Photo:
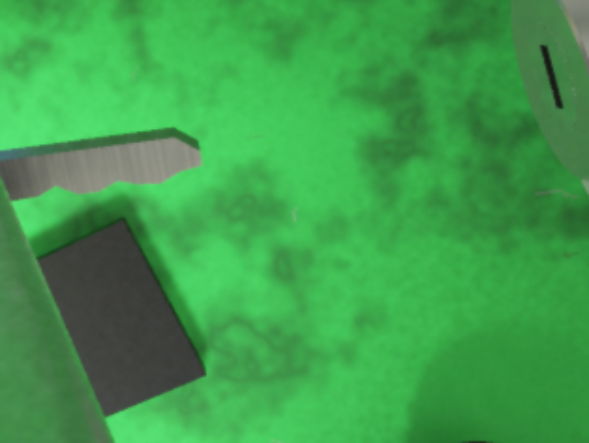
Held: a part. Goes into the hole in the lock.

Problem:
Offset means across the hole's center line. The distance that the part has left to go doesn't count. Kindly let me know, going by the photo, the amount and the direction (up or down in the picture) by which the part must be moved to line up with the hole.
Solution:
Down, 0.7 mm
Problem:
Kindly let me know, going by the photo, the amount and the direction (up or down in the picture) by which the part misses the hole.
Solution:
Up, 0.7 mm
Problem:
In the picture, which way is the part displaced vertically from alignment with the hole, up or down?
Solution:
Up
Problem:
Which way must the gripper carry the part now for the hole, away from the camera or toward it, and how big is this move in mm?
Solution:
Toward the camera, 1.3 mm.
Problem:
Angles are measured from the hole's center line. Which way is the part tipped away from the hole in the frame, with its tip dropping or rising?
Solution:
dropping
